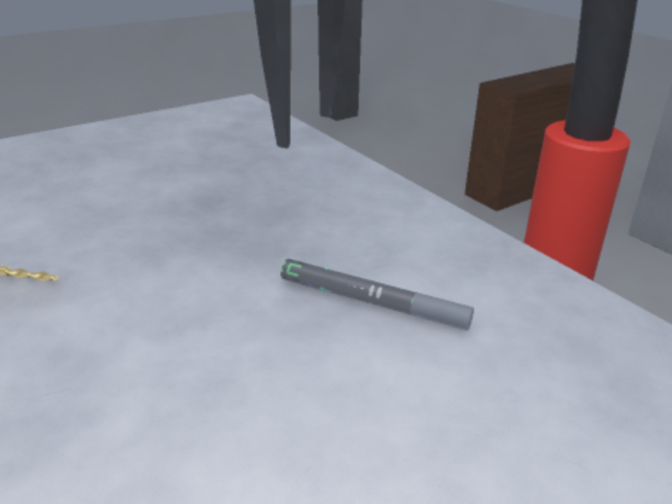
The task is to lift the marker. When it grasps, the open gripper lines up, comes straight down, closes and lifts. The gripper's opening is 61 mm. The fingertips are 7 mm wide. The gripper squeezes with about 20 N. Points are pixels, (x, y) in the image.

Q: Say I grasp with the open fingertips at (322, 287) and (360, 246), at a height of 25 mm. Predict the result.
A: The fingers miss it, and close on air.
